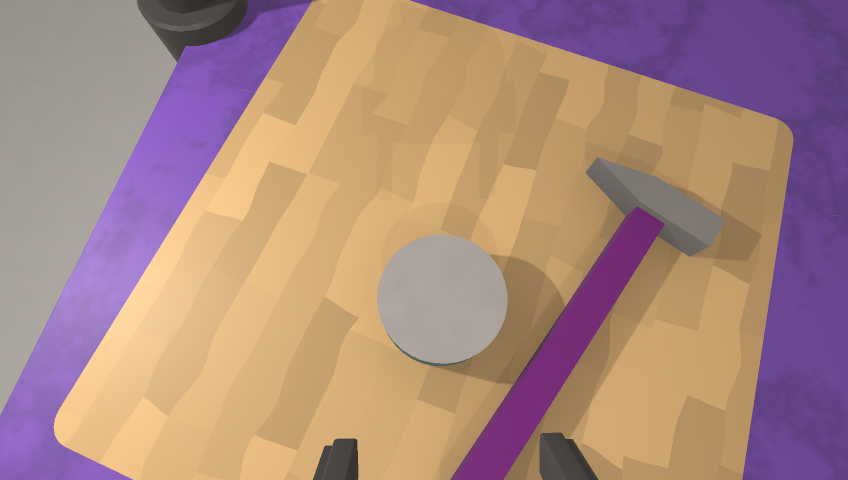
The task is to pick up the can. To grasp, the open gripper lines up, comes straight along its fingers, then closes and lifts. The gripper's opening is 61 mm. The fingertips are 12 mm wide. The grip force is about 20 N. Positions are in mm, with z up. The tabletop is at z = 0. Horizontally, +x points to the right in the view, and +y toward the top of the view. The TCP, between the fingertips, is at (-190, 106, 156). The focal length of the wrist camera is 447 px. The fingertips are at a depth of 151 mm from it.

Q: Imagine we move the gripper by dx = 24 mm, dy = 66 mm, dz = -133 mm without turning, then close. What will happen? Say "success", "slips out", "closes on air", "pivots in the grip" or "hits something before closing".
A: hits something before closing

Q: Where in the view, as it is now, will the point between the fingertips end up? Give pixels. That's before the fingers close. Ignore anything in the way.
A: (470, 319)

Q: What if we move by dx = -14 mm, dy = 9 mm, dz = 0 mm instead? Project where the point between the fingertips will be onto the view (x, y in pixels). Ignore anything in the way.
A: (408, 426)

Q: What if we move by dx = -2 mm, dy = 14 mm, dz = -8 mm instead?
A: (440, 411)

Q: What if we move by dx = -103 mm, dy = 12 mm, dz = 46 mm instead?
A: (38, 430)

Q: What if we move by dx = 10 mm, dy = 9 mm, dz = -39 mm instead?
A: (465, 420)

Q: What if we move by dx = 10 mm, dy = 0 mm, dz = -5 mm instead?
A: (476, 453)

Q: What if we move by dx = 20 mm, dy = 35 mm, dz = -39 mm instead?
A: (486, 356)
